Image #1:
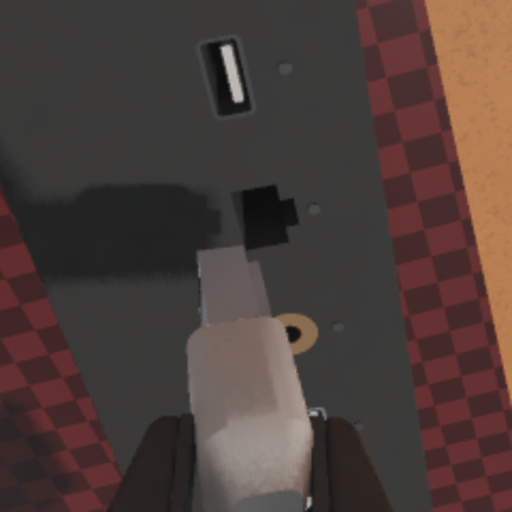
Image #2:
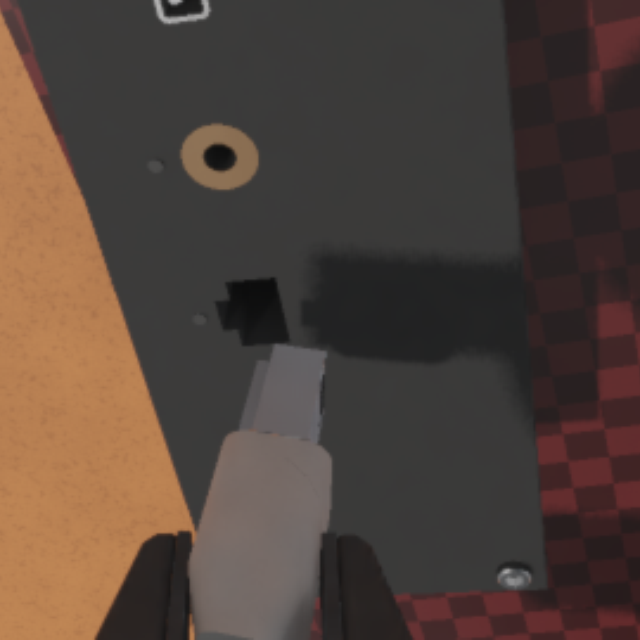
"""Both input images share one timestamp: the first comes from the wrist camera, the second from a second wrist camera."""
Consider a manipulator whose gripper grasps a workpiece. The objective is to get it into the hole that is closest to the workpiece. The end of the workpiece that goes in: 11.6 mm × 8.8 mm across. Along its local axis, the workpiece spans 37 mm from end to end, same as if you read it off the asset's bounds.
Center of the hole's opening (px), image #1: x=260, y=218
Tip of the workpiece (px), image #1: x=220, y=278
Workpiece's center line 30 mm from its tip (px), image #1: x=256, y=465
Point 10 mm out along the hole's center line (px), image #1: x=264, y=263
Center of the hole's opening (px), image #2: x=258, y=312
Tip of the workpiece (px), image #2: x=299, y=378
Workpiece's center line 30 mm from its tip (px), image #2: x=250, y=598
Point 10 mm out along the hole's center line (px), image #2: x=251, y=365
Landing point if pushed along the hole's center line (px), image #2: x=304, y=313
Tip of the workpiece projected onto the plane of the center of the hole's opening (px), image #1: x=219, y=221
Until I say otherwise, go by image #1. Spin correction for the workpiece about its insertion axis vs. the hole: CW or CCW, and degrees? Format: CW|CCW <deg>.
CCW 11
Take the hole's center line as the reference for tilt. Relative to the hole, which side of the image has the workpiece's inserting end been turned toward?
Left
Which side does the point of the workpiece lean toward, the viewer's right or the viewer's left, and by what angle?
The viewer's left, 7°
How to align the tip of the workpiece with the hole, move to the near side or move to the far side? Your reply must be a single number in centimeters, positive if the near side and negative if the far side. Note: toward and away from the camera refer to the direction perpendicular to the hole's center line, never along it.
0.0
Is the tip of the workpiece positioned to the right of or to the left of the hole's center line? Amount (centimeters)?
Left, 0.7 cm
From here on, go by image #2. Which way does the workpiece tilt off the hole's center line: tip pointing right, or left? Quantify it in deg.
Right, 7 degrees
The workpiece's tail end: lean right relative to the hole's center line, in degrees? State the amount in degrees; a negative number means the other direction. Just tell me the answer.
-7
